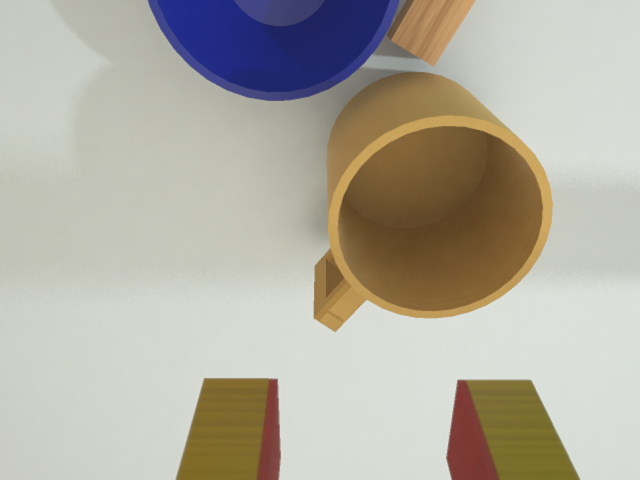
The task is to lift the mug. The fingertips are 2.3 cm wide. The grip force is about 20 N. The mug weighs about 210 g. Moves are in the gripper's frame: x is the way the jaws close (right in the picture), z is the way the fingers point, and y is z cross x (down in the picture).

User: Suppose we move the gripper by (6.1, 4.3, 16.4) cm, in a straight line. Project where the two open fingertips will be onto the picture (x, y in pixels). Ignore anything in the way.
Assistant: (421, 249) and (495, 250)

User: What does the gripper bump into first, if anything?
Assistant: The mug

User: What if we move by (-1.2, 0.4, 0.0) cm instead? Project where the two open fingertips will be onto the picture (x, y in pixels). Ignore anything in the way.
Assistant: (225, 432) and (393, 433)

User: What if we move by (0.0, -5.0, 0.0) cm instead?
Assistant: (272, 213) and (480, 214)

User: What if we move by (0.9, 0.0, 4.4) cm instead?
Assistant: (322, 307) and (452, 308)

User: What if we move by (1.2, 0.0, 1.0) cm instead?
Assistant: (331, 388) and (491, 389)
